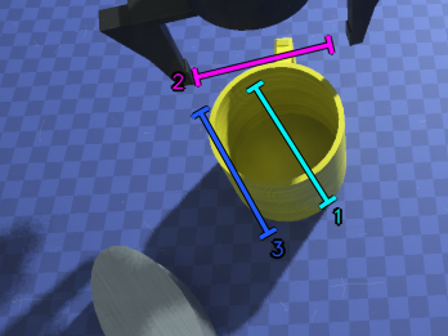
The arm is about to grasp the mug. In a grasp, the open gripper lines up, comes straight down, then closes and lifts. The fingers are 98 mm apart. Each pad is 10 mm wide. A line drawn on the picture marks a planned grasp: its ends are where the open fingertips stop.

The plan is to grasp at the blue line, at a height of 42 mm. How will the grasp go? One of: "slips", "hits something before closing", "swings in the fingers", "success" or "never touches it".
slips
